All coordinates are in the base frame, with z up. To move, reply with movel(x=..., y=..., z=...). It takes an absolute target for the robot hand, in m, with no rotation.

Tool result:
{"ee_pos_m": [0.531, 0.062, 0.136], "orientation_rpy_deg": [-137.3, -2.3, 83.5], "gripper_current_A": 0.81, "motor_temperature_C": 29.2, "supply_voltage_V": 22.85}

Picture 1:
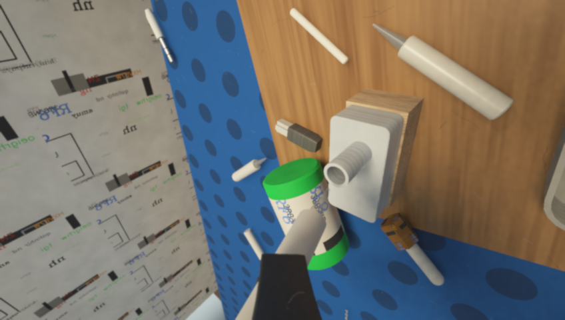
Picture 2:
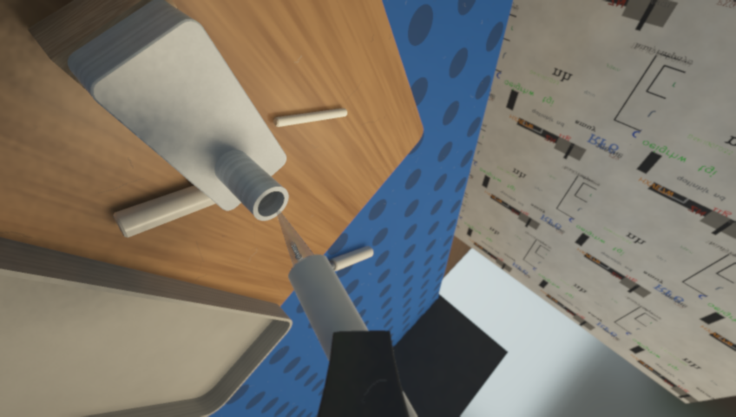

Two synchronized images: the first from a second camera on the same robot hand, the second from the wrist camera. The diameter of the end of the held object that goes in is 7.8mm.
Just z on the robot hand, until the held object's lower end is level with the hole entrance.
movel(x=0.531, y=0.062, z=0.128)
